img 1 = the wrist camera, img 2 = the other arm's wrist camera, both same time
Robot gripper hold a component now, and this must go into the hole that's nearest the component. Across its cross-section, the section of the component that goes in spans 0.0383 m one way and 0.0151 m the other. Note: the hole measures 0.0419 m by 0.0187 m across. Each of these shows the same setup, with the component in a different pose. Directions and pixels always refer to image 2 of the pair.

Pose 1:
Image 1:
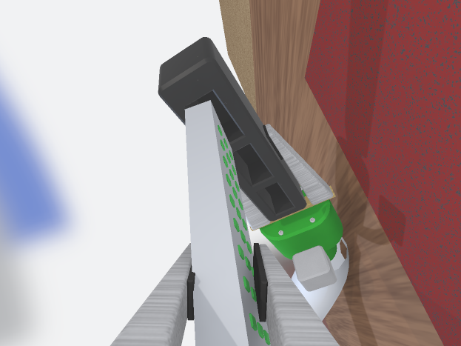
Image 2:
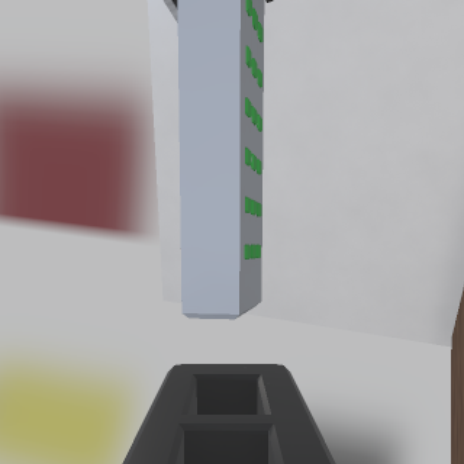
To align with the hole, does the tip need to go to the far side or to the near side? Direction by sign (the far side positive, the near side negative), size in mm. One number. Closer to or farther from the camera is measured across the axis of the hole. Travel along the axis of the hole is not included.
-12.0
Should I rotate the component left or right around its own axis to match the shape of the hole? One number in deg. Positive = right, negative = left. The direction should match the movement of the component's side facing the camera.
+11.5
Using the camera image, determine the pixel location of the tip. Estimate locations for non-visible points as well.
[225, 311]

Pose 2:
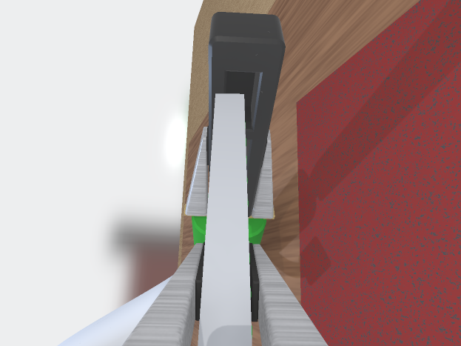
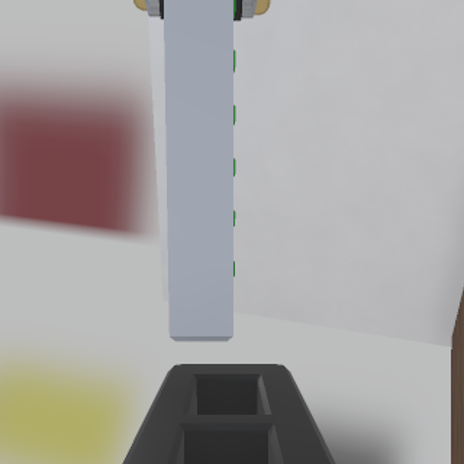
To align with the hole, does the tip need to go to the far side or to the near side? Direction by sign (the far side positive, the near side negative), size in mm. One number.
-0.7
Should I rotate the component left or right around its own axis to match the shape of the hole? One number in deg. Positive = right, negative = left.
-2.3
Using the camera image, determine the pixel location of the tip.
[201, 331]
